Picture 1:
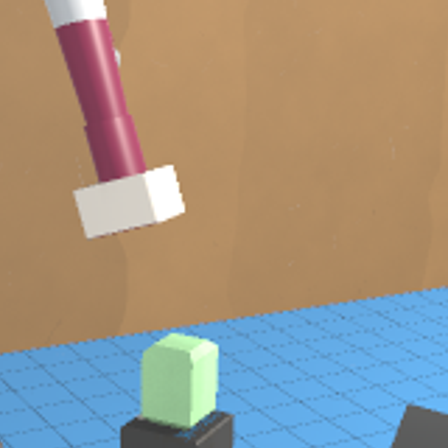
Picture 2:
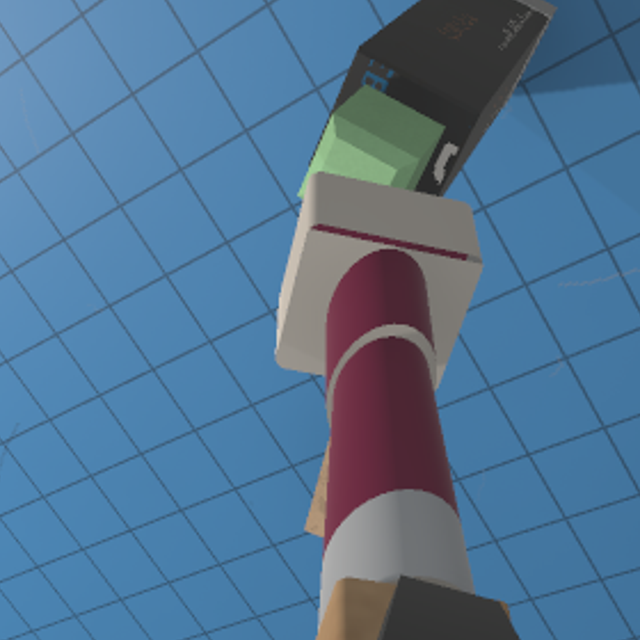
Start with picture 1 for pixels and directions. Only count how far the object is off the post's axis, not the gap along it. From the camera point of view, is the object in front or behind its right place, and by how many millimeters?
In front, 0.8 mm

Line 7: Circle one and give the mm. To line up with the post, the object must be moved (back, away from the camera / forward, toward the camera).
Back, away from the camera, 0.8 mm

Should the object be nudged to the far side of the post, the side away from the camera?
Yes

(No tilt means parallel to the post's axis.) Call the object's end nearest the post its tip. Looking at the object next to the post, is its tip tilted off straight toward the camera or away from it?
Its tip is tilted off toward the camera.

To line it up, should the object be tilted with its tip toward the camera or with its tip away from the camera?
Tilt it 11° with its tip away from the camera.

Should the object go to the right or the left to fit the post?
It should go to the right.

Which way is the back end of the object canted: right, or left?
It's canted left.
